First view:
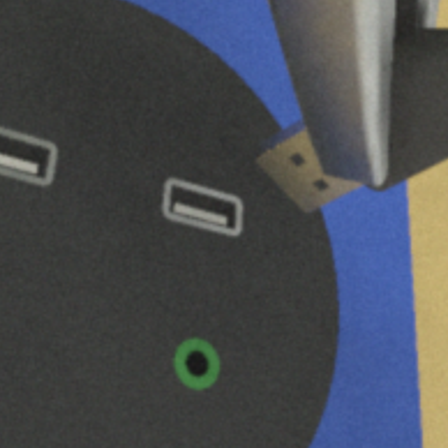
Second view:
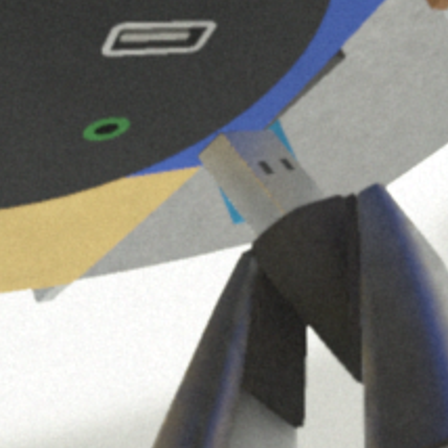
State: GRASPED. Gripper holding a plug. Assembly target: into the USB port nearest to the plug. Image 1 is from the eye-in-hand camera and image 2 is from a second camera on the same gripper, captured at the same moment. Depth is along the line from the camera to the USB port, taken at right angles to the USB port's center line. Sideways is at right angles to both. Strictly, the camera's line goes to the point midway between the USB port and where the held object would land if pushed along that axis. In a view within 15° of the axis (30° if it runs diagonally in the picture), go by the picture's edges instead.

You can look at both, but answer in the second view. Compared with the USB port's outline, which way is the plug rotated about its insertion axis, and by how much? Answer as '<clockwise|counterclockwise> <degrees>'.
clockwise 25
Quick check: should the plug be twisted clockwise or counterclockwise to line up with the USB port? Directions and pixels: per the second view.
counterclockwise
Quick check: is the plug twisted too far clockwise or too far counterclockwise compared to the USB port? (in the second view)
clockwise
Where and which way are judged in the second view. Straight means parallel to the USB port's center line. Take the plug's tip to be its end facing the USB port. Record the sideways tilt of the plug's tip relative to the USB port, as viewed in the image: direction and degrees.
Left, 14°
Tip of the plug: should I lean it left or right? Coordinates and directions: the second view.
Right.
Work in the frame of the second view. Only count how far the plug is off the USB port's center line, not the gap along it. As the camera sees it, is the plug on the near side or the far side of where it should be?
the far side
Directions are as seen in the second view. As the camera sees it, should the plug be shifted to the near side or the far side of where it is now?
the near side
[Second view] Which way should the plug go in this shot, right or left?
It should go left.
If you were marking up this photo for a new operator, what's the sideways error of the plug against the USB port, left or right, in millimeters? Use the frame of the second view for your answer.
Right, 4.3 mm
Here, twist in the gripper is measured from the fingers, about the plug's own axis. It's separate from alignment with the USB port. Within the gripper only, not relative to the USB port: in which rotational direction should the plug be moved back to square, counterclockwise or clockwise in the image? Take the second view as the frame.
Clockwise
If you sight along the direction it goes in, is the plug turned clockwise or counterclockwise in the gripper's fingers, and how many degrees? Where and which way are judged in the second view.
Counterclockwise, 5 degrees
